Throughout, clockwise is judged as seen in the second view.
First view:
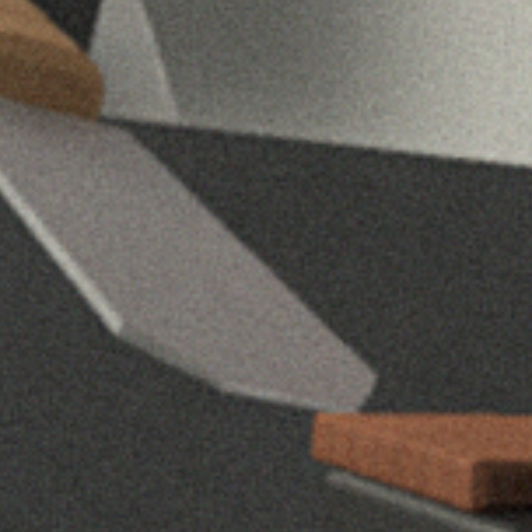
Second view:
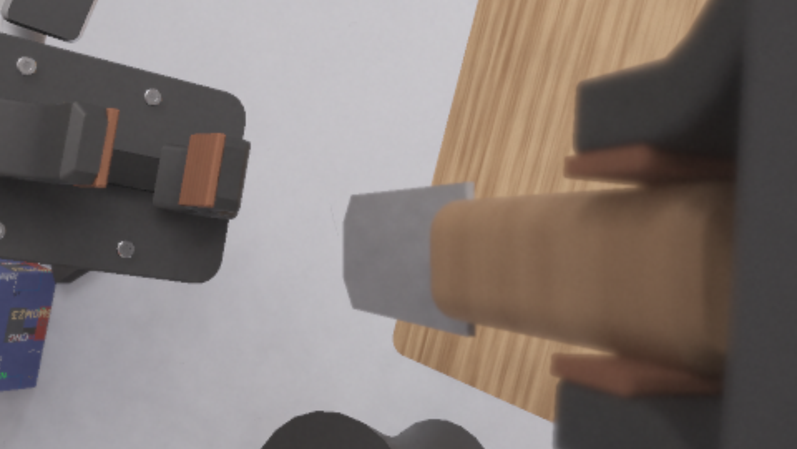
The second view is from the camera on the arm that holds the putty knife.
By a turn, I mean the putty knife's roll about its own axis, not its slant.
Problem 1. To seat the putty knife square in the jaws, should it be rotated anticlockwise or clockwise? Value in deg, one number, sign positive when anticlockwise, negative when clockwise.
-5
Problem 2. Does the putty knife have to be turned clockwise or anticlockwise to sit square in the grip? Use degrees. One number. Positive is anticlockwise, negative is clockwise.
-5
